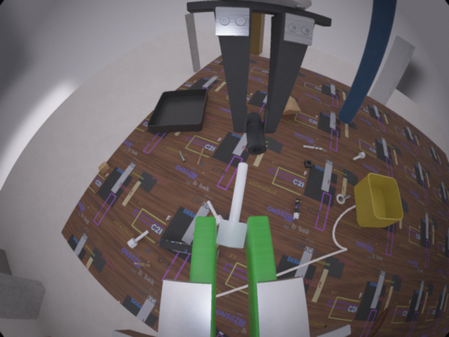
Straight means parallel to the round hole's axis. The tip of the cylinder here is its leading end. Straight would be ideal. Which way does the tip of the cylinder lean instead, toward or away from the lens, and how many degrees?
Toward the lens, 7°
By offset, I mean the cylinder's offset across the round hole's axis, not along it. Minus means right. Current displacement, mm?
9.8 mm
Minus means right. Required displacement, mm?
-9.8 mm
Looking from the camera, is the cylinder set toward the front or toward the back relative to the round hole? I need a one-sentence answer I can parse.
It is set toward the front.
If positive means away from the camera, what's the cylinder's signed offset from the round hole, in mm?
-2.5 mm
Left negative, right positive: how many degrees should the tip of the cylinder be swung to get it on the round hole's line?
-12°
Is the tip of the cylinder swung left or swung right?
It's swung right.
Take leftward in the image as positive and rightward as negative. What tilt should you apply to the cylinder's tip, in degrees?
12°
